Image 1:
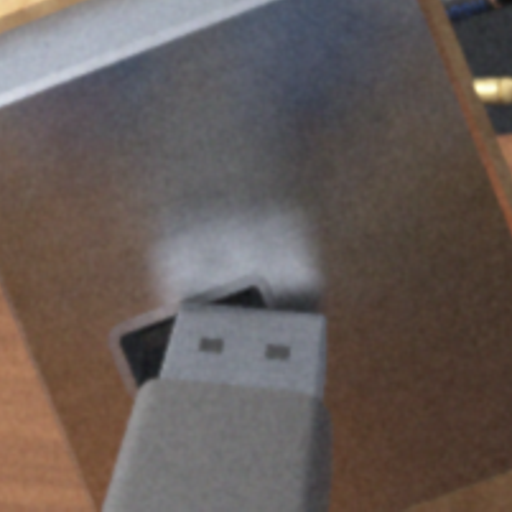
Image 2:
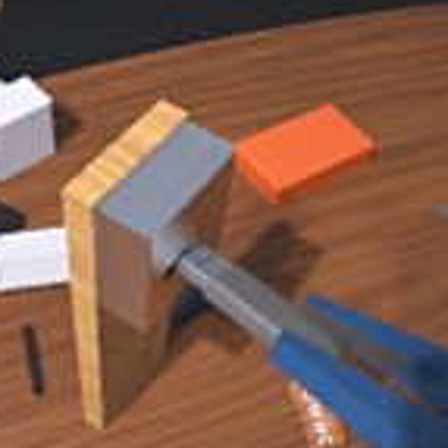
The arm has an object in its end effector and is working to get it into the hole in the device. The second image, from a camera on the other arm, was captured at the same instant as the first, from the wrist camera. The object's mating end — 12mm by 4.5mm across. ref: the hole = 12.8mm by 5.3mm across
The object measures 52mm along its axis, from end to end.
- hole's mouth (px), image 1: (198, 338)
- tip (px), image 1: (253, 333)
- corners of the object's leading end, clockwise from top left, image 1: (181, 300), (325, 313), (326, 367), (182, 352)
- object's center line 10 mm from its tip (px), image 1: (237, 412)
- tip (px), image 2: (188, 256)
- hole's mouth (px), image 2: (176, 263)
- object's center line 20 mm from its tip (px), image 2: (241, 296)
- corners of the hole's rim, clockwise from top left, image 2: (189, 243), (188, 254), (163, 283), (164, 272)
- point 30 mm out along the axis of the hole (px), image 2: (266, 316)
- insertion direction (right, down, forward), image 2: [-0.80, -0.50, 0.33]
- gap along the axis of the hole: 0.0010 m
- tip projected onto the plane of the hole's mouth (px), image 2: (185, 254)
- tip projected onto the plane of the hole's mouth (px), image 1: (252, 326)
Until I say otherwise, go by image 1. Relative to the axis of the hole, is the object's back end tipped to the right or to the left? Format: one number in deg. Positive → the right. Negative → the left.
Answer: -8
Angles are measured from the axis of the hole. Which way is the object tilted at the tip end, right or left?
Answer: Right
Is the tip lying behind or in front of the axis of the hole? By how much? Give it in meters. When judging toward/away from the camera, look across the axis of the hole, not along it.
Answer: in front, 0.0011 m
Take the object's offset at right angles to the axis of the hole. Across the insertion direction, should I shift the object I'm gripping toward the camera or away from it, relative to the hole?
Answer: I should shift it away from the camera.
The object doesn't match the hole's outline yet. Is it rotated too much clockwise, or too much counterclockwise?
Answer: It's rotated too much clockwise.
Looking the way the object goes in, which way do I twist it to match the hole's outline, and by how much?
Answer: Counterclockwise, 21°
